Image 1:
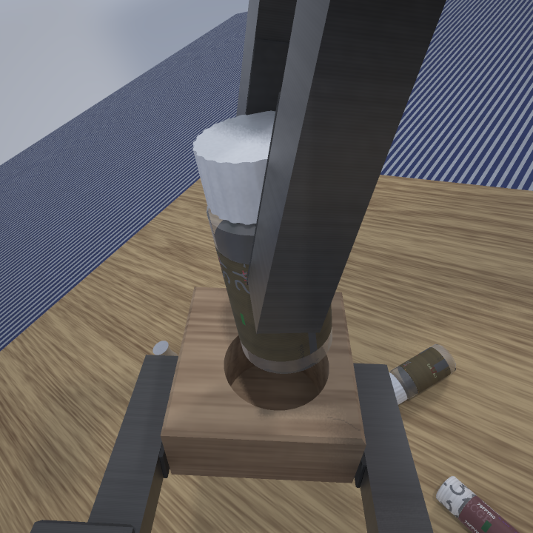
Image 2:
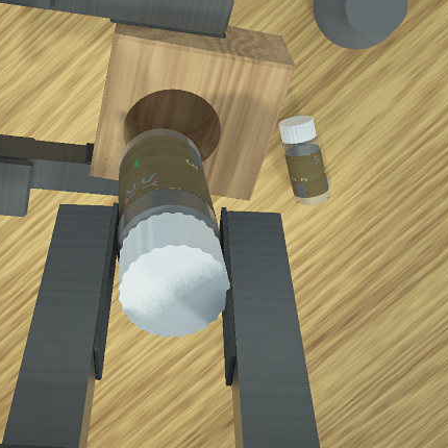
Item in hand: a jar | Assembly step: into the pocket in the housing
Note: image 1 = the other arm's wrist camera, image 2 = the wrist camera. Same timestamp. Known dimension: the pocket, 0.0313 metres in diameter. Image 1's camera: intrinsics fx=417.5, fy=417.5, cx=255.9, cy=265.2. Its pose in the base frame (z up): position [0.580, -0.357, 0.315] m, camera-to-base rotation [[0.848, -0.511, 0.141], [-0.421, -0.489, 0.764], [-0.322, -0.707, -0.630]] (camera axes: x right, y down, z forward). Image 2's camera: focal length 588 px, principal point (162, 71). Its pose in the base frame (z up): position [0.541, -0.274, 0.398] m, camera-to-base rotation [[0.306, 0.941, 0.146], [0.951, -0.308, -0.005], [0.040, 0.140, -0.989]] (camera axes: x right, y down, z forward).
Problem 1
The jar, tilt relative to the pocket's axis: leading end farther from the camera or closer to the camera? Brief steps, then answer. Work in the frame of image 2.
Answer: If it were straight, the jar would be seen about 36° from end-on
It's seen about 27° from end-on
Its back end leans 36 - 27 = 9° closer to the camera, so its leading end points farther from the camera
Answer: Farther
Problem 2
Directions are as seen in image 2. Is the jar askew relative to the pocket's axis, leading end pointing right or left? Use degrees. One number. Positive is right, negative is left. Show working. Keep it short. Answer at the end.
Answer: Leading end at (160, 163)
50 mm back along its center line: (172, 269)
If it were straight, that would be at (160, 296)
The difference has a component of 12.0 px right
At about 4.53 px/mm, that's 12.0 / 4.53 = 2.6 mm
Its back end leans asin(2.6 / 50) = 3° that way, so its leading end points left
Answer: -3
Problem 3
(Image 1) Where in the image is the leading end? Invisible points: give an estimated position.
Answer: (287, 340)
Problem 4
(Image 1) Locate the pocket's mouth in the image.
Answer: (276, 362)
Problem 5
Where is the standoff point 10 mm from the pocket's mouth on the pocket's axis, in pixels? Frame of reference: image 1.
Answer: (277, 341)
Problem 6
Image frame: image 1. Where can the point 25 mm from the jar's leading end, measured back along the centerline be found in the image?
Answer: (275, 269)
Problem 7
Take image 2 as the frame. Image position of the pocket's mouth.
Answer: (171, 131)
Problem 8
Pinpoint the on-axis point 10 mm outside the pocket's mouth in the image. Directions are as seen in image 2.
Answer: (172, 149)
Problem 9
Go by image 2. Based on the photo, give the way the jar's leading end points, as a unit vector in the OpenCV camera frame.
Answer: [-0.06, -0.32, 0.95]
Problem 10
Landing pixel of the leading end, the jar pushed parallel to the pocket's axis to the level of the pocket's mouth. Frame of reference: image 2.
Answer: (160, 136)
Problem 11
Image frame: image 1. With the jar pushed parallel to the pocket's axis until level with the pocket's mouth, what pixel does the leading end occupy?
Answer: (284, 372)
